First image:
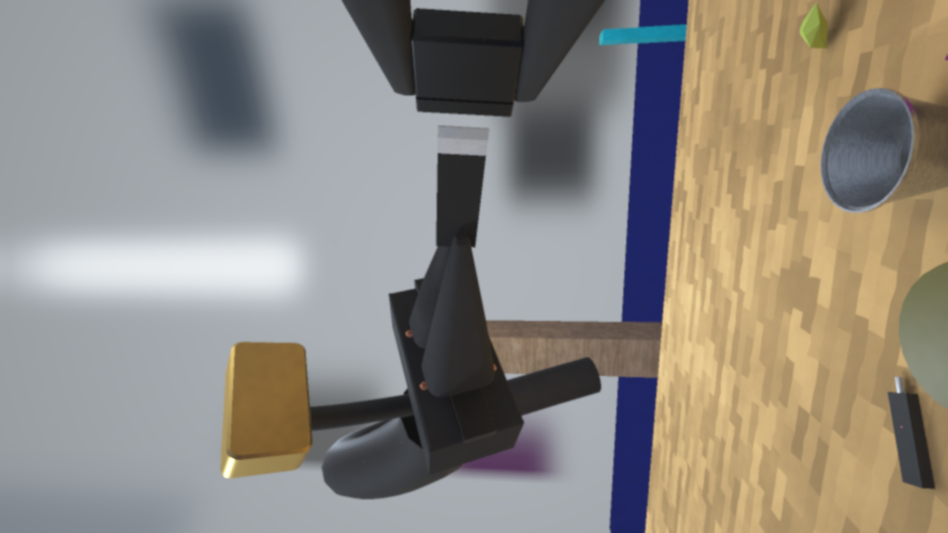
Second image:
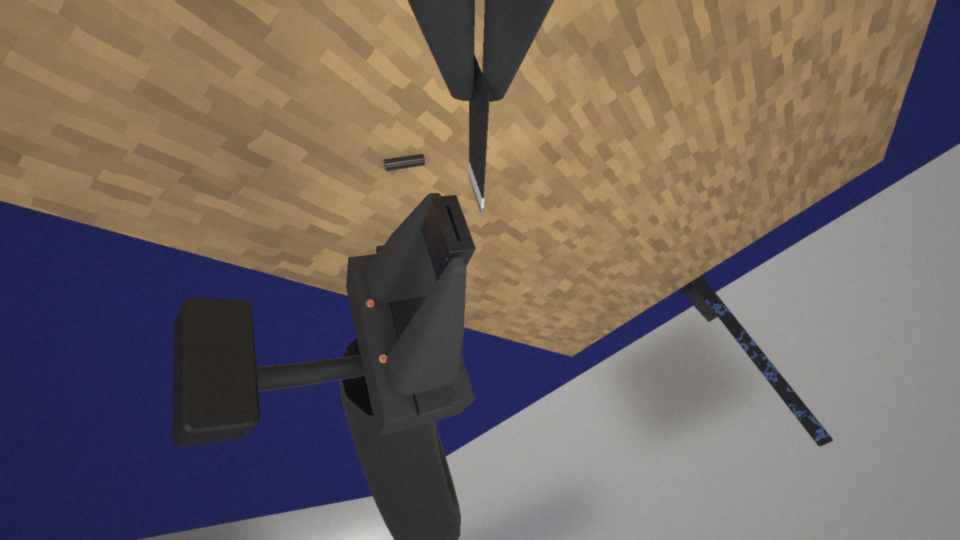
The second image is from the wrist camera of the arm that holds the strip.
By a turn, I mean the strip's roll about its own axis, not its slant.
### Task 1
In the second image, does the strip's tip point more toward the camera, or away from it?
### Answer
Away
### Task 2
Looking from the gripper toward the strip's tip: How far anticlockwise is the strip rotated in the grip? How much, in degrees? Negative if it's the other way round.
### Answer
+17
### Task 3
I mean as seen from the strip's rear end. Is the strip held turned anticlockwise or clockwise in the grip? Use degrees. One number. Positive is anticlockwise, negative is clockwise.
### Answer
+17
